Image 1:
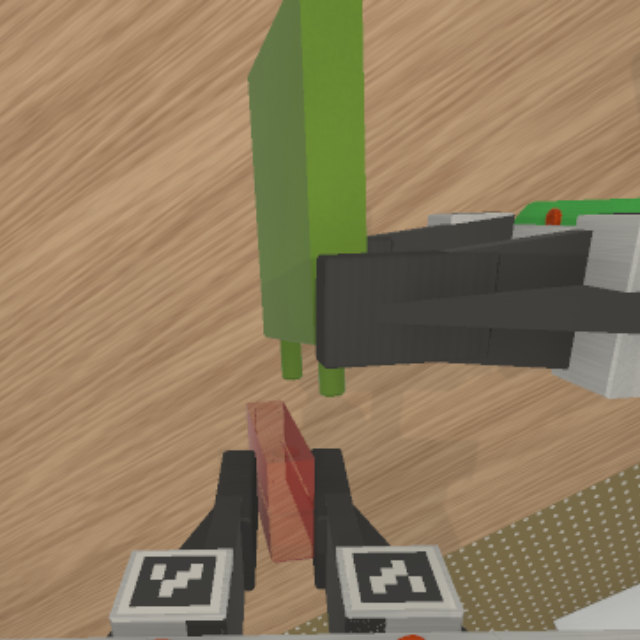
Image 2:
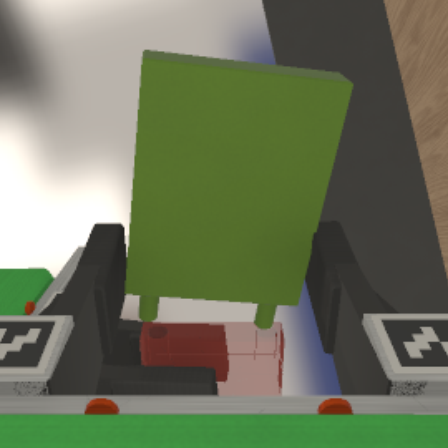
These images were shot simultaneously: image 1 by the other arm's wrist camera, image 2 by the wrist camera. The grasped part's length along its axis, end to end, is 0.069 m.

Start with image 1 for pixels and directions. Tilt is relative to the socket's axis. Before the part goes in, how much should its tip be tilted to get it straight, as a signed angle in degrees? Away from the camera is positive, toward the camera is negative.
+8°

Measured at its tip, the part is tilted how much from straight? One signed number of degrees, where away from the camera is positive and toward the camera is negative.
-8°

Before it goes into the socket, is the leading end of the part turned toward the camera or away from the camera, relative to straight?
toward

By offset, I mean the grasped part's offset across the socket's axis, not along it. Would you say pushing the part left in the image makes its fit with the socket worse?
No
